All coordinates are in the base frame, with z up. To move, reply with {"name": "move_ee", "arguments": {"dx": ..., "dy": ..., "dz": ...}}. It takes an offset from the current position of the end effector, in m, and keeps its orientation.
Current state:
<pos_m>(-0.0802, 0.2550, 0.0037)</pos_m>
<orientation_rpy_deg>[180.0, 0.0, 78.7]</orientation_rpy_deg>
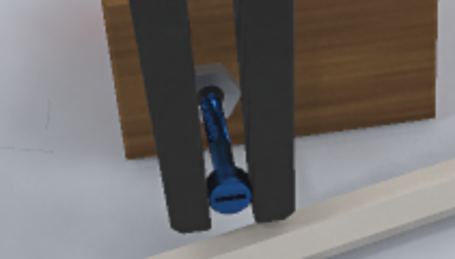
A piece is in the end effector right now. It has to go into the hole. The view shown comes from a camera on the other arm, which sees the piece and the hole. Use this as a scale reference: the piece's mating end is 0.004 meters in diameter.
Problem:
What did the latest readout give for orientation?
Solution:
[180.0, 0.0, 78.7]
